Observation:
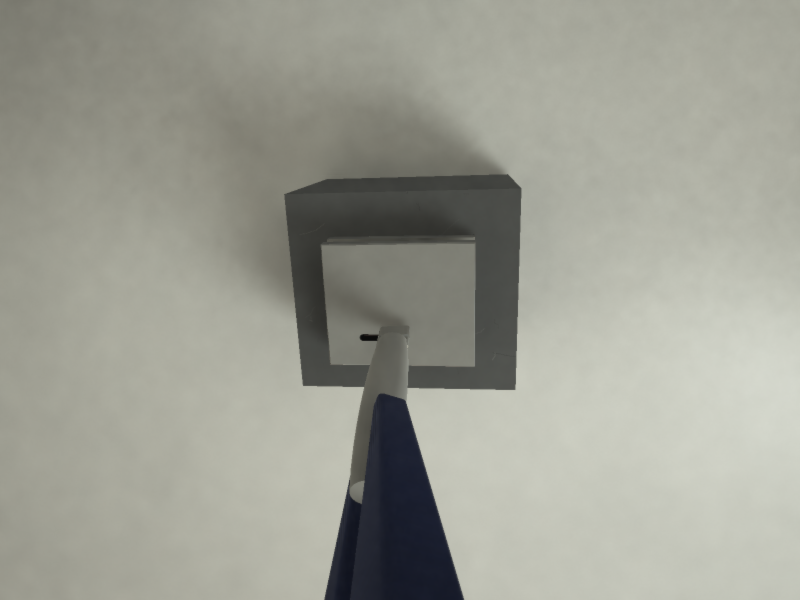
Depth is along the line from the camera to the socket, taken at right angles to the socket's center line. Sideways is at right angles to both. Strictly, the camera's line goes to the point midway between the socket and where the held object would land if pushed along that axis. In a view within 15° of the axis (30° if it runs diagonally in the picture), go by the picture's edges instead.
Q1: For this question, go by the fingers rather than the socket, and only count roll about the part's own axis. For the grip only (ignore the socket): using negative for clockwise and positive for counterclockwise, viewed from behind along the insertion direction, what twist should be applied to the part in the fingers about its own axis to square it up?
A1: -25°
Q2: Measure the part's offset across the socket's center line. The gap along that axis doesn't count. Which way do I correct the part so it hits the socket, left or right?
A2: left
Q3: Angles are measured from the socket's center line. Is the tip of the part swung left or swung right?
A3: It's swung left.
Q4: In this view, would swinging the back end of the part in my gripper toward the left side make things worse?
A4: No
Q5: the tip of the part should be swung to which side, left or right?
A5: right
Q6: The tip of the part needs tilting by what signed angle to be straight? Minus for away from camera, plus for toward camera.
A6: -8°
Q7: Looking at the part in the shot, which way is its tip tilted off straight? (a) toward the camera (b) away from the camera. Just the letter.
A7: a
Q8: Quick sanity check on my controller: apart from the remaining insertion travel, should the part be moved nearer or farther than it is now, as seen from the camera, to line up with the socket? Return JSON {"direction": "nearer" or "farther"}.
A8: {"direction": "farther"}
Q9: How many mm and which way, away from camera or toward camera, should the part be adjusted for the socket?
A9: 7.2 mm away from the camera.
